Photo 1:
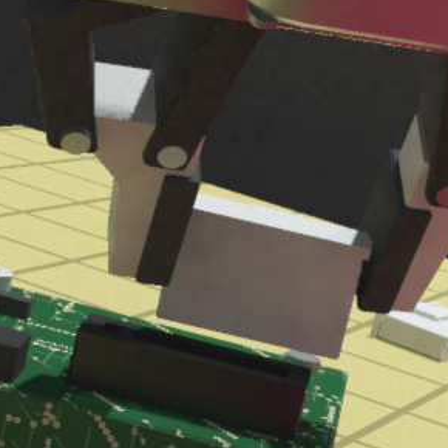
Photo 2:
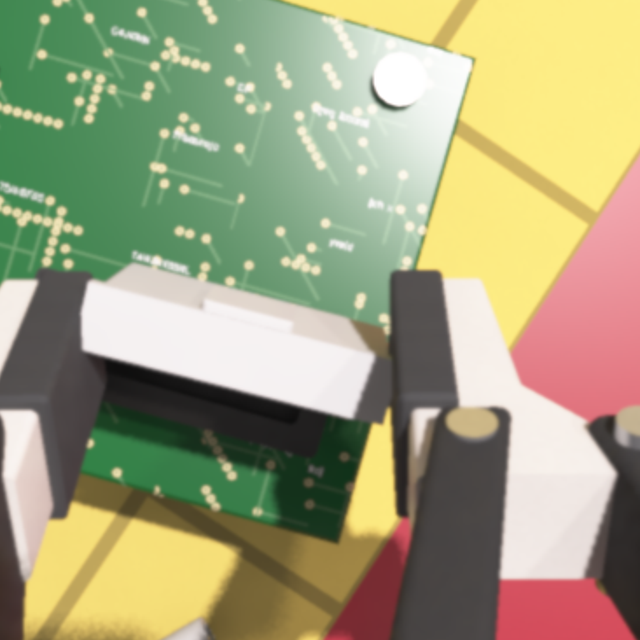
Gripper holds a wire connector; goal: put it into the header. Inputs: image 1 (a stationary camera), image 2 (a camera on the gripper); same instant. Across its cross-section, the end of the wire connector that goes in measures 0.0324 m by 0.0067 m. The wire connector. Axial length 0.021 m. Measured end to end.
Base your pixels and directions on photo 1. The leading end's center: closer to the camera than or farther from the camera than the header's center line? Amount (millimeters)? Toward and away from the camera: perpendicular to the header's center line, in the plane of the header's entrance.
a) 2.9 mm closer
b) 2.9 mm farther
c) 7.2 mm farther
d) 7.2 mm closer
c
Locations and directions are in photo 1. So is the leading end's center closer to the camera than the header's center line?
no
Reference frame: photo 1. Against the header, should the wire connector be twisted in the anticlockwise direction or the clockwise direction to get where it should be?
clockwise
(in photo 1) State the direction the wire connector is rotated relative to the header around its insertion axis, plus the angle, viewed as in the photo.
counterclockwise, 1.6°
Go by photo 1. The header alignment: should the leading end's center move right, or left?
left
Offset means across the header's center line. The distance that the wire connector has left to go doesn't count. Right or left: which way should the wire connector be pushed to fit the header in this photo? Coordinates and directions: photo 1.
It should be pushed to the left.
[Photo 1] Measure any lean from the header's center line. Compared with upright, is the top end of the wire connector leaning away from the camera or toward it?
toward
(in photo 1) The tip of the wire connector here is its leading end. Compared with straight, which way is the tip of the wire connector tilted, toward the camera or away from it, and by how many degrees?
Away from the camera, 11.0°
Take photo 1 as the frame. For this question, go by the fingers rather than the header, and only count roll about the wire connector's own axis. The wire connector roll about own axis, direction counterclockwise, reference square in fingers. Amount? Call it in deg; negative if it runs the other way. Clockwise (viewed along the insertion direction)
-14.9
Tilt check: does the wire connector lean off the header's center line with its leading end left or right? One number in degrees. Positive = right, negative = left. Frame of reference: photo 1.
1.1
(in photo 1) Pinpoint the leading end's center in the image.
(248, 331)
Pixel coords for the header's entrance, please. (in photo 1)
(196, 349)
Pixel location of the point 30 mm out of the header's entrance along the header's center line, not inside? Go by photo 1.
(236, 179)
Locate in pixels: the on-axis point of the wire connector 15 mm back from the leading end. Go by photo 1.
(266, 253)
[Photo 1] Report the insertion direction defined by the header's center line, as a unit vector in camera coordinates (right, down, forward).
[-0.23, 0.93, 0.27]
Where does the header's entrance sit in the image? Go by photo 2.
(177, 363)
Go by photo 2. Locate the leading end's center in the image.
(252, 320)
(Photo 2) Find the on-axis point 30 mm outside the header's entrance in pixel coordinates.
(155, 368)
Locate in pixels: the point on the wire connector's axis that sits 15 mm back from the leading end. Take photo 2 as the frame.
(242, 343)
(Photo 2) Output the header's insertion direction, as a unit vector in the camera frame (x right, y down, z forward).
[-0.06, 0.02, 1.00]
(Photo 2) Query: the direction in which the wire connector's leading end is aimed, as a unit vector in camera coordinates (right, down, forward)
[0.00, -0.17, 0.99]
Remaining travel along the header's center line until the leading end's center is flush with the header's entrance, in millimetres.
3.5 mm
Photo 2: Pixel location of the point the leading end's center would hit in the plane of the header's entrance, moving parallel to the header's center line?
(252, 321)
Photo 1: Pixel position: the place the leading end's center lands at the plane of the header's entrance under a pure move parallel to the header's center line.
(244, 350)
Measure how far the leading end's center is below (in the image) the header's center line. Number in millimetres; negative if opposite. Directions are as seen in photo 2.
-5.2
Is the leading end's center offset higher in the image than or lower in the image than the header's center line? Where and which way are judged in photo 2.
higher
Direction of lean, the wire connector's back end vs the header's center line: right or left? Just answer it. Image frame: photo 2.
left
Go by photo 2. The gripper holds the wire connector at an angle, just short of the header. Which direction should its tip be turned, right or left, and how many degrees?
Left, 3.4 degrees
